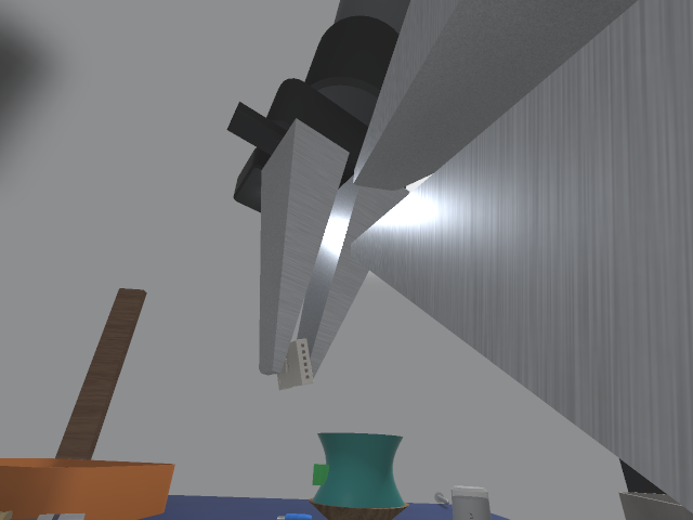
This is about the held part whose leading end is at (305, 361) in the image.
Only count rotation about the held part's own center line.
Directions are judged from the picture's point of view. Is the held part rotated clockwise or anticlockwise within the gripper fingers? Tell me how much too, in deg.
anticlockwise, 24 degrees
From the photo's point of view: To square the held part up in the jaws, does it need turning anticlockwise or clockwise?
clockwise
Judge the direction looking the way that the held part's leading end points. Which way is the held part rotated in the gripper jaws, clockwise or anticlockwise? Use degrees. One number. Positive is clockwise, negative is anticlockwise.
24
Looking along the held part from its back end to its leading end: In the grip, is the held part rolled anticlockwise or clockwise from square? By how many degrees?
clockwise, 24 degrees
